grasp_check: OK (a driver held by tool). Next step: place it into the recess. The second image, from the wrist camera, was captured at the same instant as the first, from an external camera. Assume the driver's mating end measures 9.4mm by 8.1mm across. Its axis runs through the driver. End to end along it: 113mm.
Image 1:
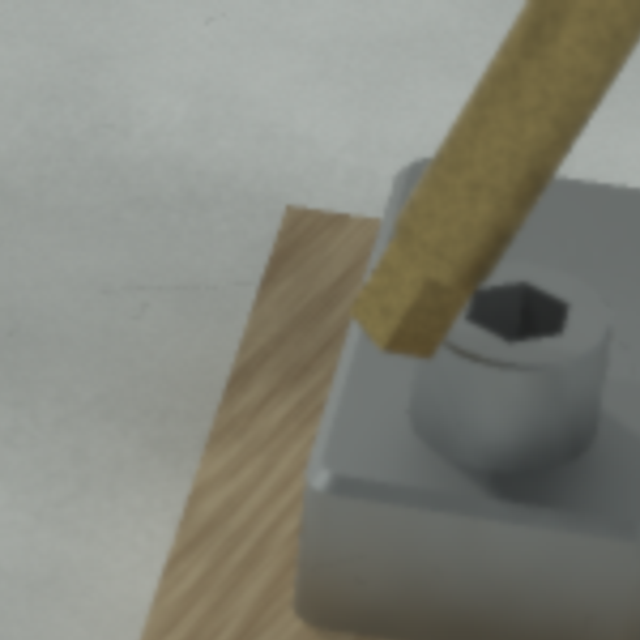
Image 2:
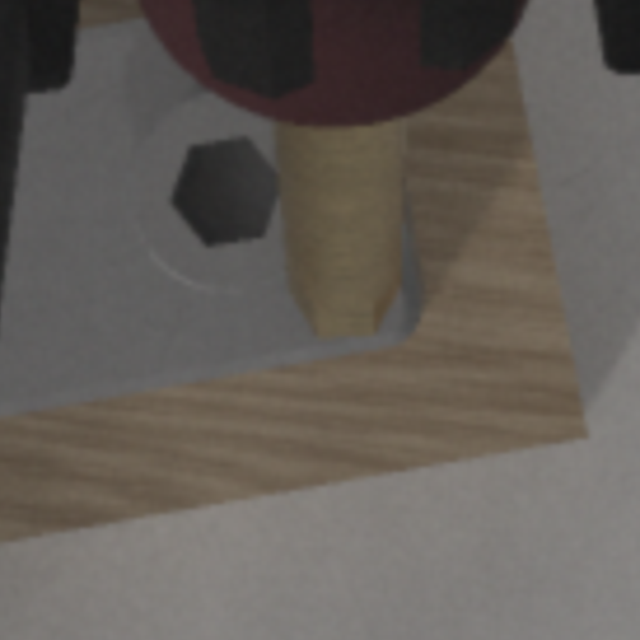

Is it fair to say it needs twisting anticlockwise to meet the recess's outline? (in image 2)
Yes
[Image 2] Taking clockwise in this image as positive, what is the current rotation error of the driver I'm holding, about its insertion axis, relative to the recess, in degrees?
+8°
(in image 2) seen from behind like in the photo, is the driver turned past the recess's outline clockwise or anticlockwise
clockwise
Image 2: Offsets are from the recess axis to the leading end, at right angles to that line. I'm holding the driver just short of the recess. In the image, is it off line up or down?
down
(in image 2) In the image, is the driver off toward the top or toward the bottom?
Bottom
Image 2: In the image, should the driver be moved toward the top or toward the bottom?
Top
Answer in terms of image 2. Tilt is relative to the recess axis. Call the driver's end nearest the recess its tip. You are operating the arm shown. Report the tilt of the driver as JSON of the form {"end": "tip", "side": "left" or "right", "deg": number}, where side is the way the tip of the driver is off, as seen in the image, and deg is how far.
{"end": "tip", "side": "left", "deg": 3}
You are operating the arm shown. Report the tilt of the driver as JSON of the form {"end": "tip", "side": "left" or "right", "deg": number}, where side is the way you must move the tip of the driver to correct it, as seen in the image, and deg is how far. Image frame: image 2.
{"end": "tip", "side": "right", "deg": 3}
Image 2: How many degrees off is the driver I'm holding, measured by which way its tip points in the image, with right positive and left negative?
-3°
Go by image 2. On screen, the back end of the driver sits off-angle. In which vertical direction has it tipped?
Up
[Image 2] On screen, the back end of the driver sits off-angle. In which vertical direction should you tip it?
Down
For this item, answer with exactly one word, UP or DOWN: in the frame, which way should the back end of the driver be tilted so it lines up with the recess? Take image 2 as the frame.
DOWN
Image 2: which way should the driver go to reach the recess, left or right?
left
